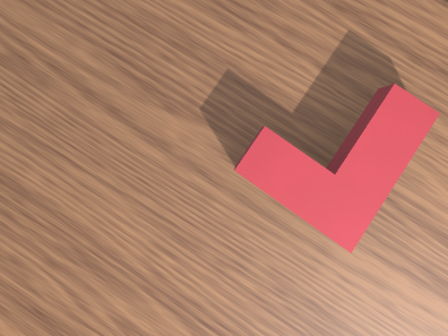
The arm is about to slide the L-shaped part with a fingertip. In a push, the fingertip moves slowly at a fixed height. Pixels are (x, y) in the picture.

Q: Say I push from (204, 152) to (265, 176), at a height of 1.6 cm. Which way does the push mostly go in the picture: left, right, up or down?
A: right

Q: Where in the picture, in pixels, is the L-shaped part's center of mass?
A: (337, 166)

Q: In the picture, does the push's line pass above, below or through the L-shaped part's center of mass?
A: Below it

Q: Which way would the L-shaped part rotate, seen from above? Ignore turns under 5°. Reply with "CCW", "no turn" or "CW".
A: CCW
